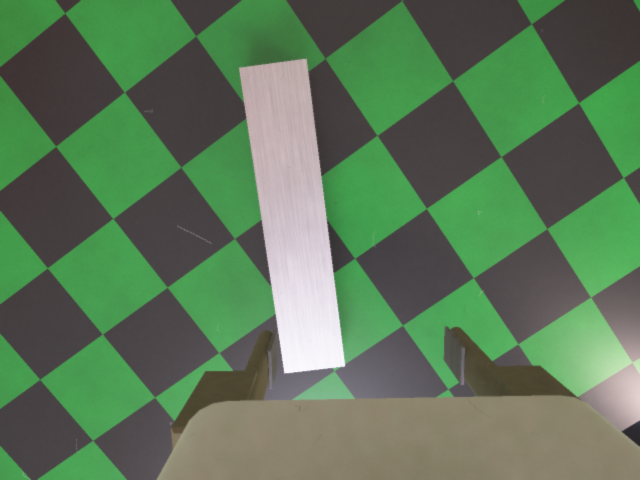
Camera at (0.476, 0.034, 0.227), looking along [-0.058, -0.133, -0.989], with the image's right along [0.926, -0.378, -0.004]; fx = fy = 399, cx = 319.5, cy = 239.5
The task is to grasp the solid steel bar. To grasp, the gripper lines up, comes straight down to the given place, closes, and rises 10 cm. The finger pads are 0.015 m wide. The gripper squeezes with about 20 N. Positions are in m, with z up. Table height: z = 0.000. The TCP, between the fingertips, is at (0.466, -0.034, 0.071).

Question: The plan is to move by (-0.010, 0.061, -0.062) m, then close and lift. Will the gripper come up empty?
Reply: No.

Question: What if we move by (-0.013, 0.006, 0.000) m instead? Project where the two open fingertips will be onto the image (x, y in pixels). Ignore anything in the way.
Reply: (242, 343) and (408, 340)

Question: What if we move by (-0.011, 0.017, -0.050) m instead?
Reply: (256, 286) and (384, 284)

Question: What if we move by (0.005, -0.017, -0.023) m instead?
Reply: (307, 353) and (452, 351)

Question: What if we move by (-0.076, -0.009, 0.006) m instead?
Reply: (114, 438) and (280, 435)

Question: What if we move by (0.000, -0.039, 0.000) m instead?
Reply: (313, 426) and (474, 423)

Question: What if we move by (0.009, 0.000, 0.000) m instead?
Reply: (298, 338) and (464, 335)

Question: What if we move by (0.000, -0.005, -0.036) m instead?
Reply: (289, 326) and (425, 324)

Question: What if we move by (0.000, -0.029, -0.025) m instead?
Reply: (307, 378) and (448, 375)
